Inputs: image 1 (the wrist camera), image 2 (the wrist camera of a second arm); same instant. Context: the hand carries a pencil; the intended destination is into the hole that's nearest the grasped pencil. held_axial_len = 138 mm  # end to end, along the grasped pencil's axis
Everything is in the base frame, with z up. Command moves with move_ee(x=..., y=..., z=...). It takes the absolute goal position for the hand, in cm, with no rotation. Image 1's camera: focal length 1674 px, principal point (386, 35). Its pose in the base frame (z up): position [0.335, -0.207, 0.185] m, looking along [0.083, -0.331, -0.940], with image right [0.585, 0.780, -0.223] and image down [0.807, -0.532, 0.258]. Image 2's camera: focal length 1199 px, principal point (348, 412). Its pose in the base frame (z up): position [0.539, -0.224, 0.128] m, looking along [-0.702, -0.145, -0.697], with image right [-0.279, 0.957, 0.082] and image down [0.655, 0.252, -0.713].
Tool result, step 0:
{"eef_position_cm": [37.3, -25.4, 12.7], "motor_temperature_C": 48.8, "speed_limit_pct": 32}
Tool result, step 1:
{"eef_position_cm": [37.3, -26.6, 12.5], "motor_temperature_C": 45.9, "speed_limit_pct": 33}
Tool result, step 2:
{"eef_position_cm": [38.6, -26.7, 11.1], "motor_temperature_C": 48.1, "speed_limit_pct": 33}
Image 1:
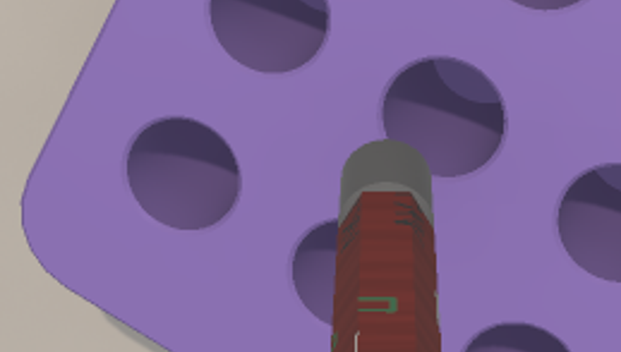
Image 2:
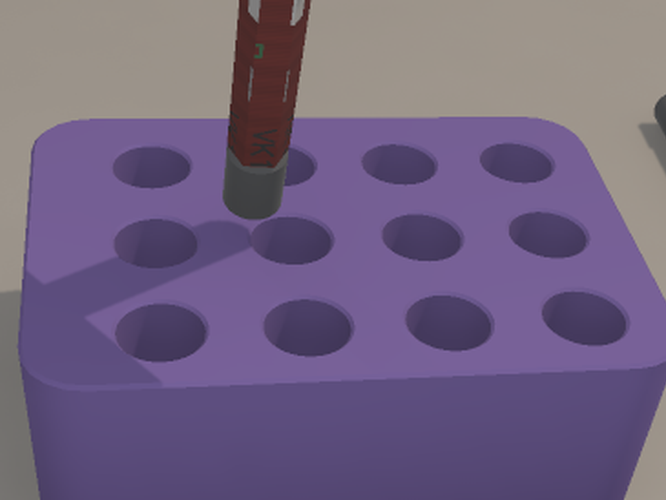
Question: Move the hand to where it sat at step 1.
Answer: move_ee(x=37.3, y=-26.6, z=12.5)
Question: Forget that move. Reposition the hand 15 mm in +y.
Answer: move_ee(x=38.6, y=-25.2, z=11.1)
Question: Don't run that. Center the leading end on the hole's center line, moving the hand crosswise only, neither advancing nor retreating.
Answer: move_ee(x=38.5, y=-25.9, z=11.1)
